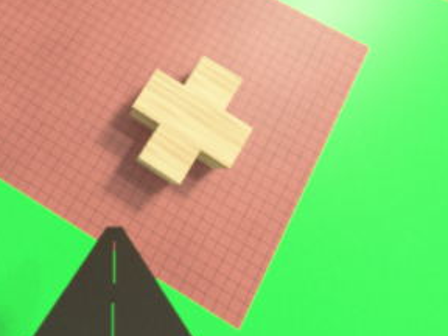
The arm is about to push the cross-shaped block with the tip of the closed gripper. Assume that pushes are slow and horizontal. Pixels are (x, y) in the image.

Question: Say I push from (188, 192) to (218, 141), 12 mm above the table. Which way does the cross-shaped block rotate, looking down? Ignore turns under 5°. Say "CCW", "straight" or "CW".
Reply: CCW

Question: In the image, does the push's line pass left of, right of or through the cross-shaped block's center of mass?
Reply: Right of it

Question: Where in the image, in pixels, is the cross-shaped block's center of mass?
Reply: (186, 121)
